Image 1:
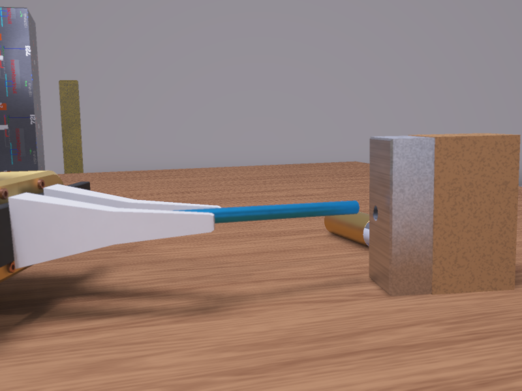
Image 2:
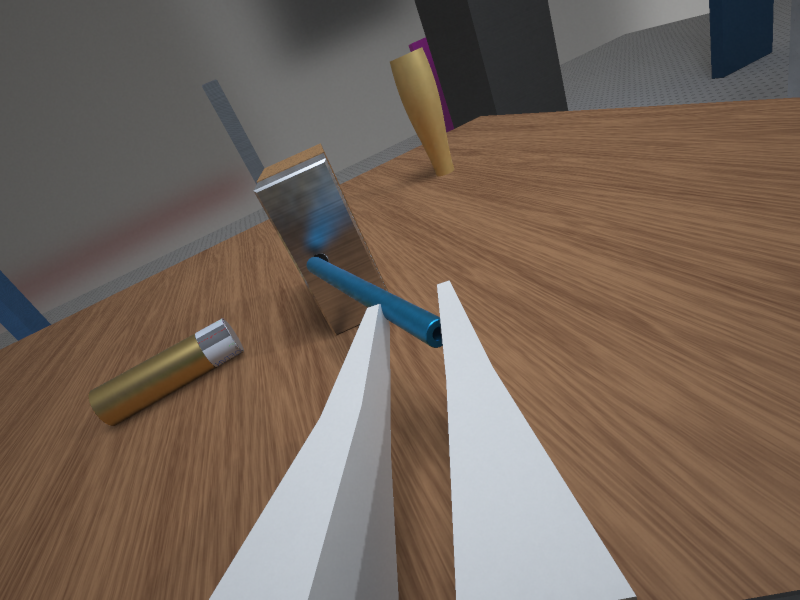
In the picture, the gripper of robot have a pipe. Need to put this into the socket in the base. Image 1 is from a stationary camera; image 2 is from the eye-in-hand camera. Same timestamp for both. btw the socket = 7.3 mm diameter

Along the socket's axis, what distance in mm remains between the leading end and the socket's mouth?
10.1 mm
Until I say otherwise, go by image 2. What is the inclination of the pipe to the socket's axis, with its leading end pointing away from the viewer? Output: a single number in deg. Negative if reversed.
+9
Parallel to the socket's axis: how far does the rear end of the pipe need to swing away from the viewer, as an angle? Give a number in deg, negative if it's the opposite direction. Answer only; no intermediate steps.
+9
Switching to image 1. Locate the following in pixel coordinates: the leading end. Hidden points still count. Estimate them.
(355, 207)
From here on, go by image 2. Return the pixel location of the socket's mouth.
(320, 261)
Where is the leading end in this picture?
(314, 265)
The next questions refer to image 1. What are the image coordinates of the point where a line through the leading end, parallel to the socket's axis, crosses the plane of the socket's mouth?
(374, 206)
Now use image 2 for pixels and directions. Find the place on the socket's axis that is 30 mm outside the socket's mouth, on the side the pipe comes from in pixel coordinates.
(322, 287)
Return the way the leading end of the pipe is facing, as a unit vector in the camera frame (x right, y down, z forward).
[-0.47, -0.24, 0.85]
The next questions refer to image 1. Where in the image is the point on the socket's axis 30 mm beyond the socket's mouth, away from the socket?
(317, 215)
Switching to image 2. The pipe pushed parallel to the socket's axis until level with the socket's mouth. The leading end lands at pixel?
(314, 257)
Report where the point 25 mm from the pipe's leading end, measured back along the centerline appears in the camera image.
(334, 275)
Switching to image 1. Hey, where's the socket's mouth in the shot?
(375, 212)
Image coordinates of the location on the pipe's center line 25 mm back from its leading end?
(313, 209)
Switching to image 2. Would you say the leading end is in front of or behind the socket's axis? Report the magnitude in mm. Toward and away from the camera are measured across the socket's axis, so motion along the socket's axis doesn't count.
2.3 mm in front
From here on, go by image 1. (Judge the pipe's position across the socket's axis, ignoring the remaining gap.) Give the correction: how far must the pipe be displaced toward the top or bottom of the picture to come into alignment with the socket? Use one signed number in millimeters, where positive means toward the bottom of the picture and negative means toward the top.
+3.2 mm
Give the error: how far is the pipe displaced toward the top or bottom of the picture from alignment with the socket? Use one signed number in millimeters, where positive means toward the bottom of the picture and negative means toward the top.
-3.2 mm
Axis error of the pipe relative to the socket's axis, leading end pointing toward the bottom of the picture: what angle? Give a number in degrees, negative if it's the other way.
-1
